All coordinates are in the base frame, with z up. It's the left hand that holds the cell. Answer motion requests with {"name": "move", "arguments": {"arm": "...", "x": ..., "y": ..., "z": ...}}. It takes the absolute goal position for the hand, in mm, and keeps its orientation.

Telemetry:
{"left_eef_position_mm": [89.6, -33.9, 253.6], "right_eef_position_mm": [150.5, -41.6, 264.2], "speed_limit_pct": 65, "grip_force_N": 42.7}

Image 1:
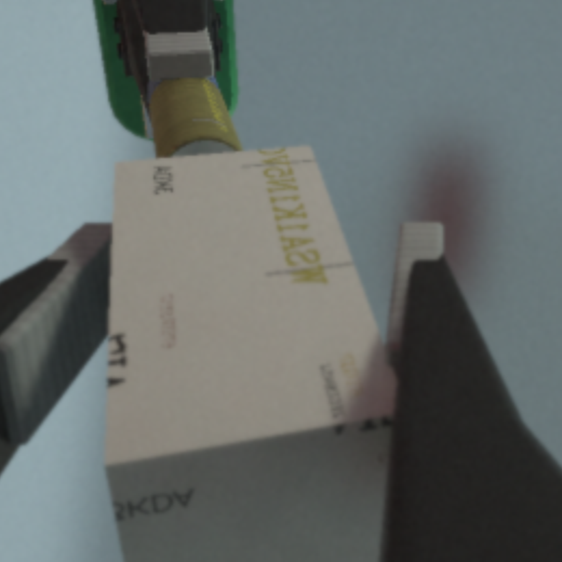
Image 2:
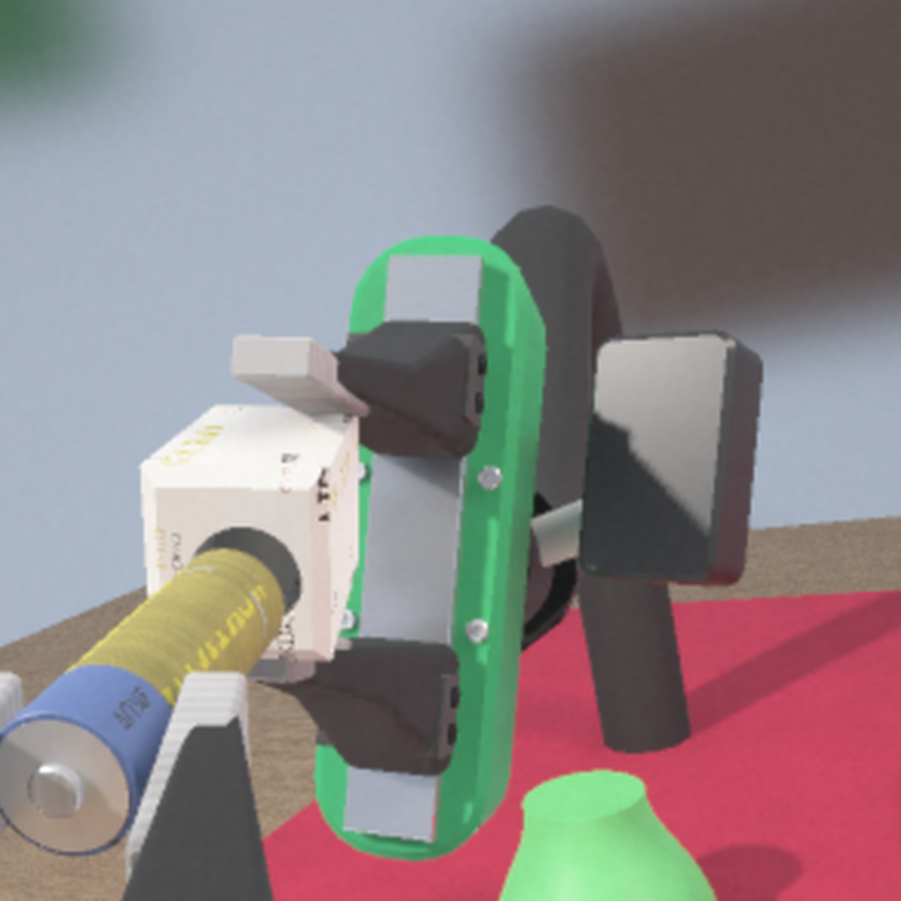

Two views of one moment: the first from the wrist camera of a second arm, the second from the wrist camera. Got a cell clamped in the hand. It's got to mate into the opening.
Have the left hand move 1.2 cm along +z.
{"name": "move", "arguments": {"arm": "left", "x": 89.6, "y": -33.9, "z": 265.6}}
